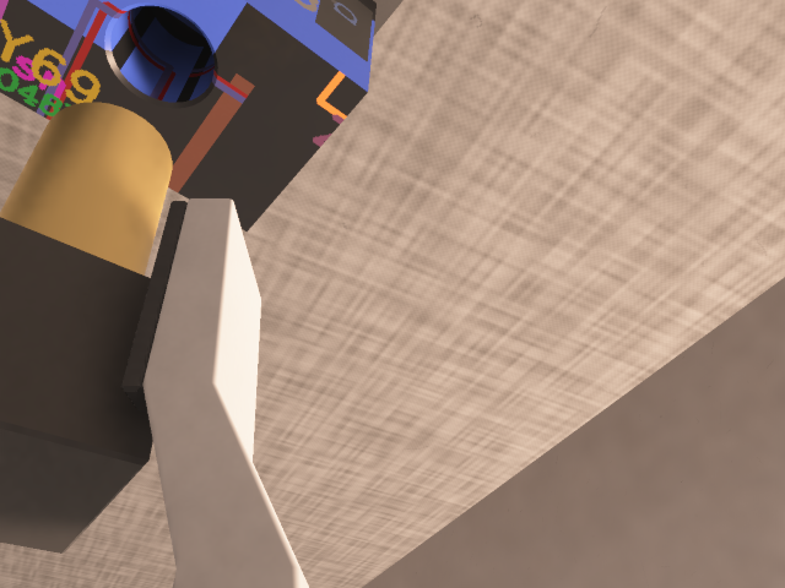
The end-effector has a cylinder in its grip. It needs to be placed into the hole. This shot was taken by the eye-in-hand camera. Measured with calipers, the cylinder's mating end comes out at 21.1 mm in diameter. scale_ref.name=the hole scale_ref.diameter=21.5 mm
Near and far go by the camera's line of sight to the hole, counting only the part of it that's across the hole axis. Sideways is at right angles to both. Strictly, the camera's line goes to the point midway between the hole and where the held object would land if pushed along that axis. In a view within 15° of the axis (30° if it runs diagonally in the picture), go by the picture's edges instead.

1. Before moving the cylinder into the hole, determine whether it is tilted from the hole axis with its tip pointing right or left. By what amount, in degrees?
5° left

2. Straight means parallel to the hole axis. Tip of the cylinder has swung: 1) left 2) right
1
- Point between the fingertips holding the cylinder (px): (77, 255)
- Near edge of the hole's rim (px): (184, 19)
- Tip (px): (109, 156)
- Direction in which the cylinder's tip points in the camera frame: [-0.08, -0.71, 0.69]
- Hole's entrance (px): (162, 58)
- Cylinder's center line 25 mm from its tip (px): (72, 252)
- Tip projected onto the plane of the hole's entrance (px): (163, 61)
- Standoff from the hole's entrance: 35.7 mm
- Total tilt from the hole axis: 6°
